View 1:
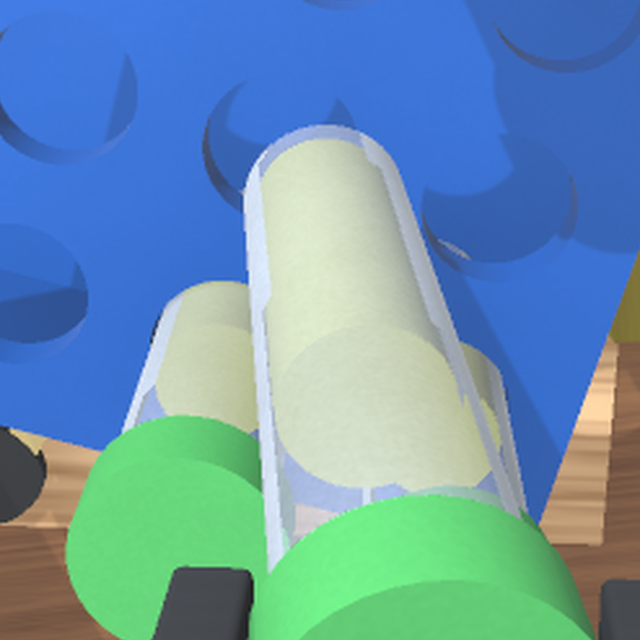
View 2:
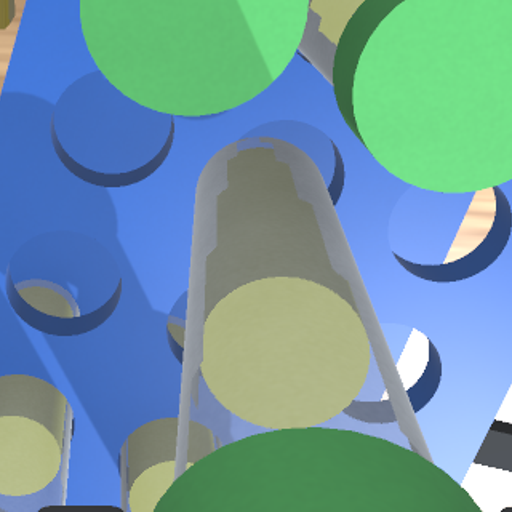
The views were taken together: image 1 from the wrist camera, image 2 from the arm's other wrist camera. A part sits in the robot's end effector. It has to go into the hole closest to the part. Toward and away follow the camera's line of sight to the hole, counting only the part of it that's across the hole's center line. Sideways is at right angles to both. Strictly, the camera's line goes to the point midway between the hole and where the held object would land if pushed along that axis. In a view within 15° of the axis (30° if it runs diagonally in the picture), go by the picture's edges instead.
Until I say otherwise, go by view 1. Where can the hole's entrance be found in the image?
(280, 149)

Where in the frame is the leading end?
(323, 198)

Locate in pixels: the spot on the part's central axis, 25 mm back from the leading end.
(339, 274)

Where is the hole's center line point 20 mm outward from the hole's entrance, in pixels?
(272, 193)

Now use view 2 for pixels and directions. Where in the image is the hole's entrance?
(282, 178)

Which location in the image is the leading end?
(259, 197)

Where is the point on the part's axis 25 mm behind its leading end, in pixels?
(267, 250)

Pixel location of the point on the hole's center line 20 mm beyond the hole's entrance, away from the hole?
(303, 219)

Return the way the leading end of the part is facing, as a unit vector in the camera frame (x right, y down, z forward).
[0.15, -0.24, 0.96]

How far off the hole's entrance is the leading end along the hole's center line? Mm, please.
16 mm

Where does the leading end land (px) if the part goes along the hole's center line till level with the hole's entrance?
(247, 167)

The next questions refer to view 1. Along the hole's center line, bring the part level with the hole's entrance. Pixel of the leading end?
(326, 164)

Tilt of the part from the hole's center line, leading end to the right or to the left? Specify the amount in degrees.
6.6° left

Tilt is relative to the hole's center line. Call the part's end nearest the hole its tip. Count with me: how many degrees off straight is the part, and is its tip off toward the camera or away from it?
2.0 degrees, toward the camera.

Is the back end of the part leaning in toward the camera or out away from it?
away

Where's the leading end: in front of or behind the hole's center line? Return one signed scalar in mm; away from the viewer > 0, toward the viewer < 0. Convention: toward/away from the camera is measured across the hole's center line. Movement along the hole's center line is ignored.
+1

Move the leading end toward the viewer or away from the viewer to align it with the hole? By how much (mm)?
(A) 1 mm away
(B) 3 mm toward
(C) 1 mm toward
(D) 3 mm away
C
